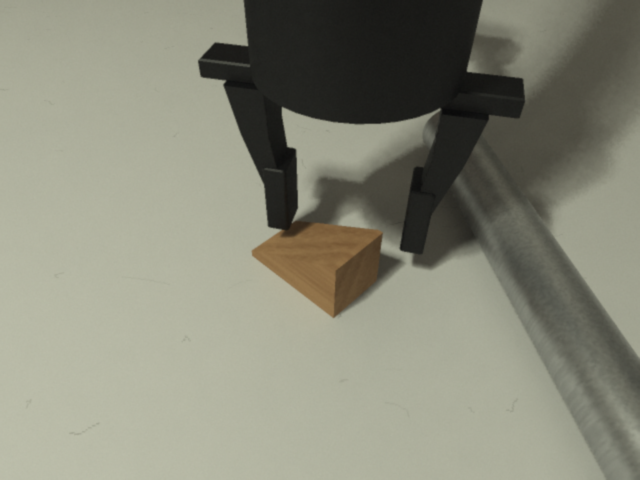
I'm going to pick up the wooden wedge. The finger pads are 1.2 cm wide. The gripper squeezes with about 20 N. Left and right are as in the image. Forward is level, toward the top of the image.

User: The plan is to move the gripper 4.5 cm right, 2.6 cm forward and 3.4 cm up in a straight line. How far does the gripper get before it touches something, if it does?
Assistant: All the way
